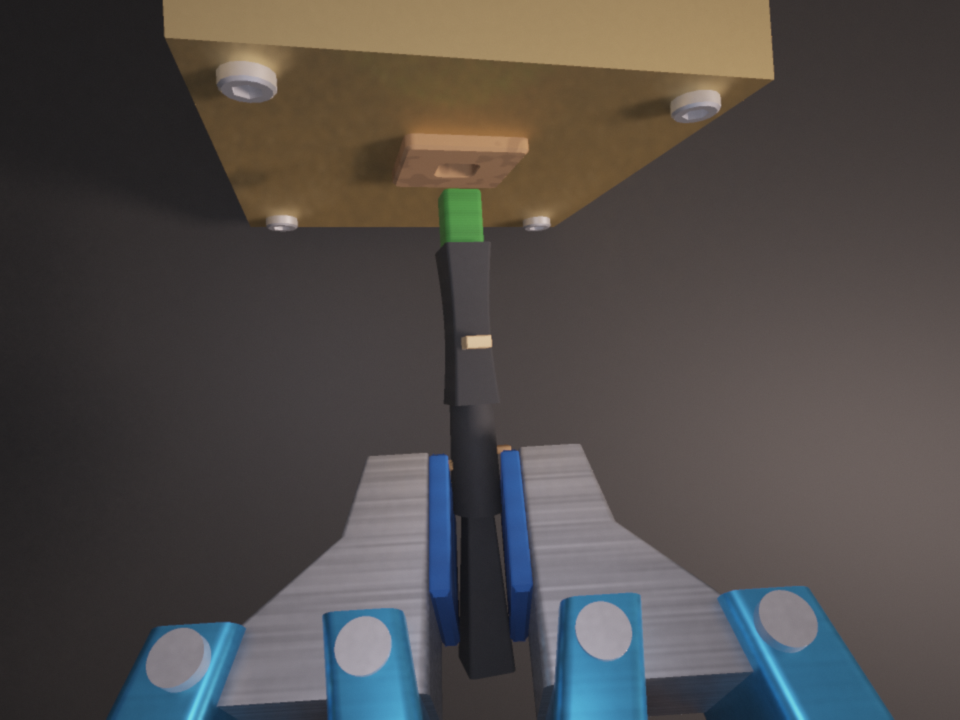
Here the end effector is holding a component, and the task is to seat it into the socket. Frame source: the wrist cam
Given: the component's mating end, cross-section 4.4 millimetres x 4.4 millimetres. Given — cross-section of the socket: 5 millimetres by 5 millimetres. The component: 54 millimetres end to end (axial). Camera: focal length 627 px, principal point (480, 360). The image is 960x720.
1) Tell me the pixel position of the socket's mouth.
(456, 170)

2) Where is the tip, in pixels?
(458, 194)

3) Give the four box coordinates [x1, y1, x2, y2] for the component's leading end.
[436, 188, 481, 199]

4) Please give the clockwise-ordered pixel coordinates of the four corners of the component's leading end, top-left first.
(443, 188), (481, 188), (472, 199), (436, 199)

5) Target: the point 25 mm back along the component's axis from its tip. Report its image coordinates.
(471, 409)

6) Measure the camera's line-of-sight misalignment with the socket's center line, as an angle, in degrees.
71.9

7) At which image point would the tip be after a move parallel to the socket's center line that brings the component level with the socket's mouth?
(456, 148)

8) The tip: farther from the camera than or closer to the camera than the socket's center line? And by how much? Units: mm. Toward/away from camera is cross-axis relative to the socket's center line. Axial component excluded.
7.9 mm closer

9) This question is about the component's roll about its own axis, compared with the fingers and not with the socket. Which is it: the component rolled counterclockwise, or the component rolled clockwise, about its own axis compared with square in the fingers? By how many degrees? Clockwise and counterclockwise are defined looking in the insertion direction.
13.6 deg clockwise

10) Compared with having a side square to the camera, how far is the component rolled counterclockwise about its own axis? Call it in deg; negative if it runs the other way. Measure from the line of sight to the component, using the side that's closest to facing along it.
-13.2

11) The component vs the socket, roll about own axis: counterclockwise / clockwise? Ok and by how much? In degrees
0.0 deg
